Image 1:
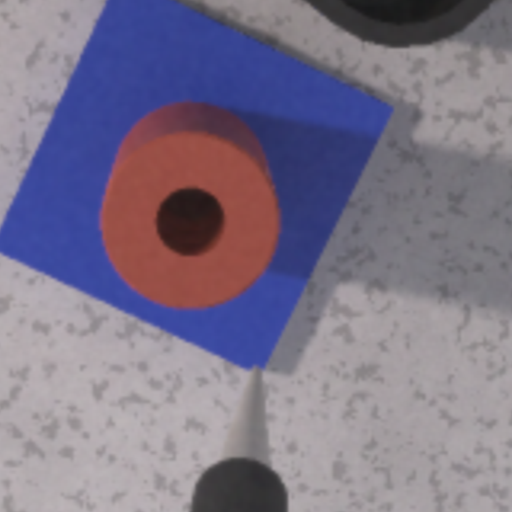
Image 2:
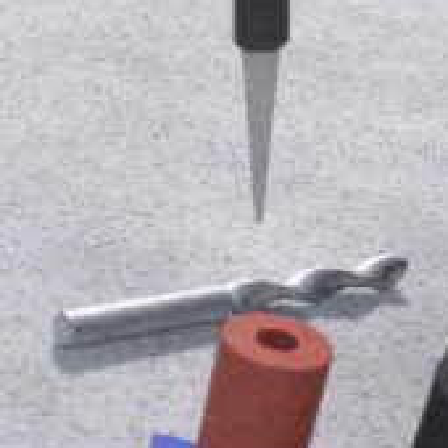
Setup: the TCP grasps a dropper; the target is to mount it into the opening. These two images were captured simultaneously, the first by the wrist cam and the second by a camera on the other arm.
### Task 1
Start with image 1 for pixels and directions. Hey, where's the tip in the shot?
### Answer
[256, 371]
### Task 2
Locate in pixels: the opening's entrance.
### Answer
[190, 221]
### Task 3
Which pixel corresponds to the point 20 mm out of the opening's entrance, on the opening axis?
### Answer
[190, 250]
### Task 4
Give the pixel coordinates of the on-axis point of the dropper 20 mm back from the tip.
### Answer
[246, 453]
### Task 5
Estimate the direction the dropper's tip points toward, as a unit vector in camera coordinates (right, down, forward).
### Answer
[0.08, -0.36, 0.93]
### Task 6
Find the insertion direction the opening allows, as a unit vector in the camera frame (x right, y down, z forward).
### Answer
[0.00, -0.19, 0.98]
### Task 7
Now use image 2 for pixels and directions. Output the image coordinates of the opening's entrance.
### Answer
[277, 340]
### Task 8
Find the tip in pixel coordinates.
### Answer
[258, 222]
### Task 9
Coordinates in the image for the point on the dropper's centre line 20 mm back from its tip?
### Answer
[260, 104]
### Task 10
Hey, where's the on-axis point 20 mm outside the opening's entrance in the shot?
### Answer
[301, 239]
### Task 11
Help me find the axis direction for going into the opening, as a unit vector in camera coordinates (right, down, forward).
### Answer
[-0.10, 0.86, 0.50]
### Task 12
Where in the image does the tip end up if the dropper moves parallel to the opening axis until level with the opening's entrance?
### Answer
[228, 359]
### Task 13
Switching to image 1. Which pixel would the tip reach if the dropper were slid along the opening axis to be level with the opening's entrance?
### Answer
[249, 321]
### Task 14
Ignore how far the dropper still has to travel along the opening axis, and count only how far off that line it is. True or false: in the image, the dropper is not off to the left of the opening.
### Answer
True
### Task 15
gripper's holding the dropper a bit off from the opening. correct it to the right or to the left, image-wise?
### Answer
to the left
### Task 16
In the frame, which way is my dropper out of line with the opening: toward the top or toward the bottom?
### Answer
bottom
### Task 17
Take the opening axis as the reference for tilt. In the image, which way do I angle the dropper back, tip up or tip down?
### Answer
Tip down
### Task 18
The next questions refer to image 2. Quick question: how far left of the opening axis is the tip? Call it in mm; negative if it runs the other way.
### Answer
+7.5
